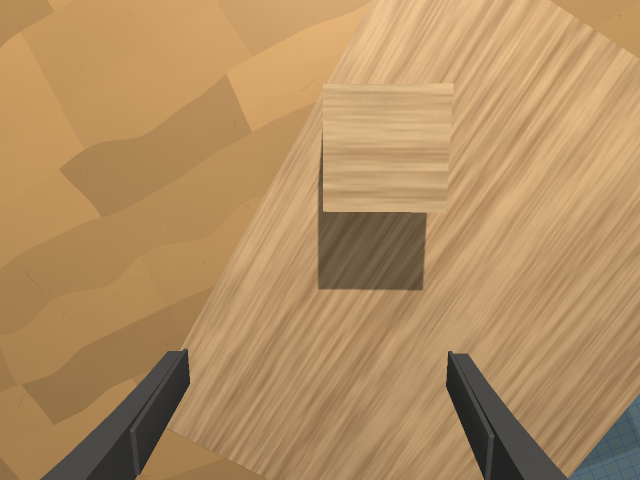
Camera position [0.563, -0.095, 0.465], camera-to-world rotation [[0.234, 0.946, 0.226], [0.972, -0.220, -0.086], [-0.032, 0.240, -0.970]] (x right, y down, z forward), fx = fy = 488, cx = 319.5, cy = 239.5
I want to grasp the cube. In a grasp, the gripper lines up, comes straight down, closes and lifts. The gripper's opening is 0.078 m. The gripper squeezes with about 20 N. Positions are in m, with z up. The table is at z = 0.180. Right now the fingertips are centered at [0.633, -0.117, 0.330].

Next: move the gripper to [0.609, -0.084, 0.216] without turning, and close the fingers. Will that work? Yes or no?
Yes
